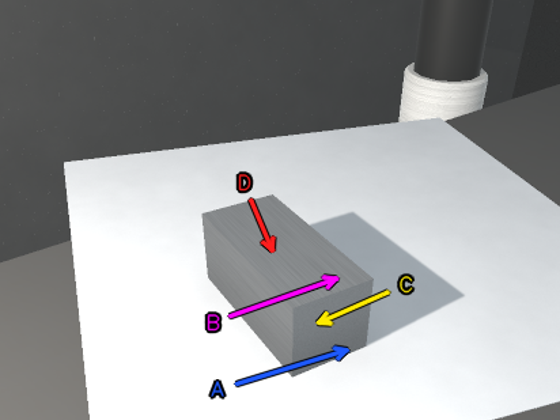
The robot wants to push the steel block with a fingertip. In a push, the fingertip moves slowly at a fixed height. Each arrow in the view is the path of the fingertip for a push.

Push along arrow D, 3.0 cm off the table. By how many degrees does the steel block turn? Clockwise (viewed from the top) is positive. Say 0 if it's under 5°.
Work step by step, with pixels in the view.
The push goes from (251, 200) to (272, 250).
In the view, it goes mostly down.
The center of mass is at (281, 278). Projected to the push's height, it's at (281, 268).
The push's line passes through the center of mass.
Pushing down, through the center of mass, slides it with almost no turn.
Answer: 0
